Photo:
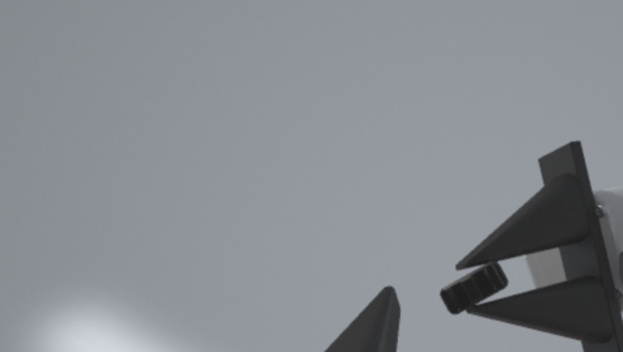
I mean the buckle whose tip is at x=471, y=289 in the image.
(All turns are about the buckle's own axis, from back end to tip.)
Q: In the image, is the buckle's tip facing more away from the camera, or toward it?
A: Toward
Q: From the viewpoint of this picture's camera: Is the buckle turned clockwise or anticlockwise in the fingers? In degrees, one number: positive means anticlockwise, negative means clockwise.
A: +15.3
